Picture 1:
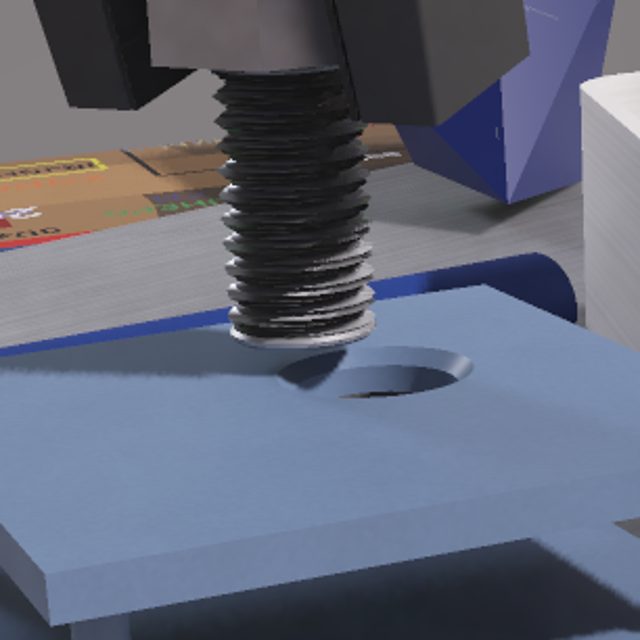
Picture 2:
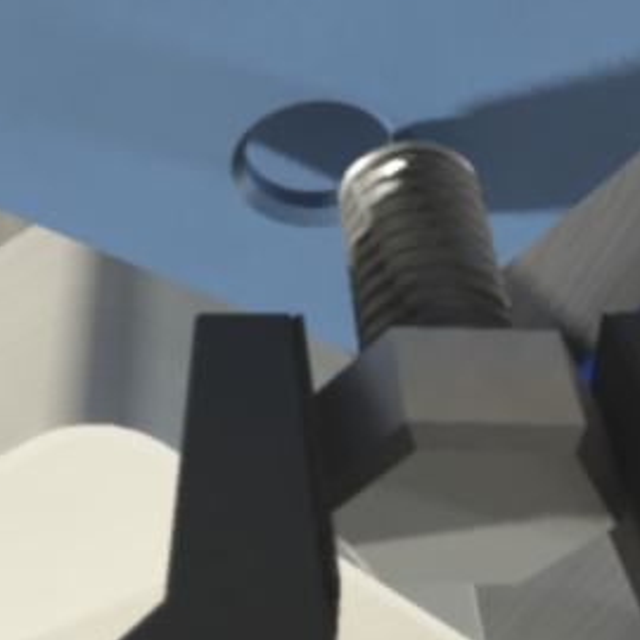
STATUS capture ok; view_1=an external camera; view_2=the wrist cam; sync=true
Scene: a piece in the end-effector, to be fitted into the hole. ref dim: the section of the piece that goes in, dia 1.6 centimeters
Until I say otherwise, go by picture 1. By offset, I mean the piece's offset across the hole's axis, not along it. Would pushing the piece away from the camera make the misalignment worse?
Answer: Yes
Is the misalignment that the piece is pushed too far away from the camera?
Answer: Yes
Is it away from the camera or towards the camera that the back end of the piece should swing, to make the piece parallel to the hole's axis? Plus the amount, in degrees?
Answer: 0.0 degrees
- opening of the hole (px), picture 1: [375, 371]
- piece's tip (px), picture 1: [303, 334]
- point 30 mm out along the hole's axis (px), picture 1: [359, 78]
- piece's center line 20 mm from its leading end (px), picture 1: [292, 145]
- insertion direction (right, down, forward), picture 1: [0.07, 0.94, 0.34]
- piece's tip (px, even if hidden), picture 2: [407, 187]
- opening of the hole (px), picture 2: [319, 166]
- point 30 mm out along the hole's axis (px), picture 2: [346, 387]
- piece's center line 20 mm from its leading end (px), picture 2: [434, 330]
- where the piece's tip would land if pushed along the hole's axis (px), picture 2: [403, 170]
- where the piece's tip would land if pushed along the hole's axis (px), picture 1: [304, 360]
